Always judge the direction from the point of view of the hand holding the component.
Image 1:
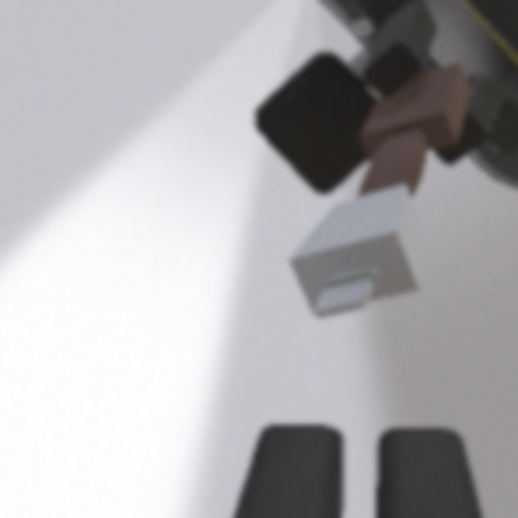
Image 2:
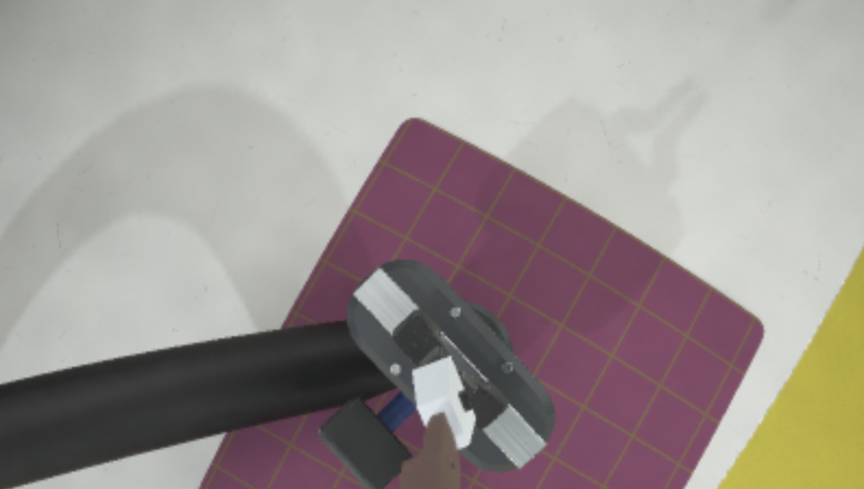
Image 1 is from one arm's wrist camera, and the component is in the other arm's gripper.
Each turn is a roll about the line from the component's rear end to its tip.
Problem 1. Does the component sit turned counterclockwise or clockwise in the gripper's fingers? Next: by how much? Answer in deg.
counterclockwise, 23 degrees
